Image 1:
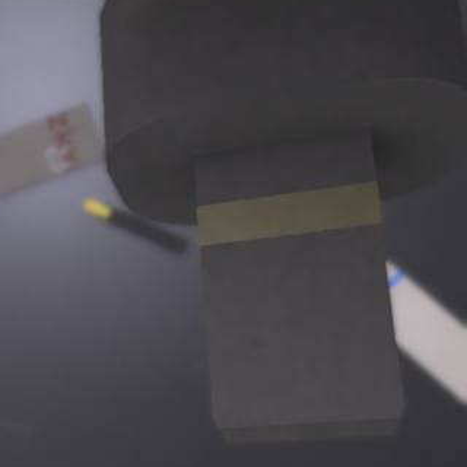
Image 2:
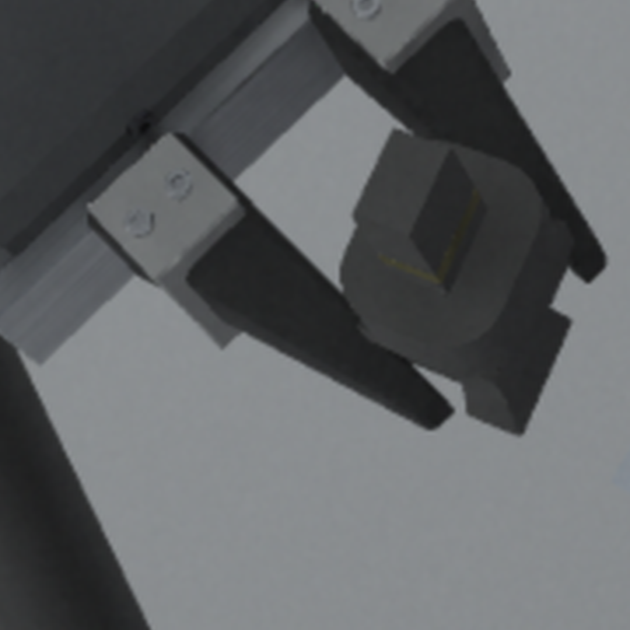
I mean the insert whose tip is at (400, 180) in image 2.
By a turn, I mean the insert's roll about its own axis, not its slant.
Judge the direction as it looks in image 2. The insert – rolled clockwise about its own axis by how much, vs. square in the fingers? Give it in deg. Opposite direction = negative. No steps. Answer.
-22
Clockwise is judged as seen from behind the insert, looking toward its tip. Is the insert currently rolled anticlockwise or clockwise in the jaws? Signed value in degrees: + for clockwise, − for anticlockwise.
22
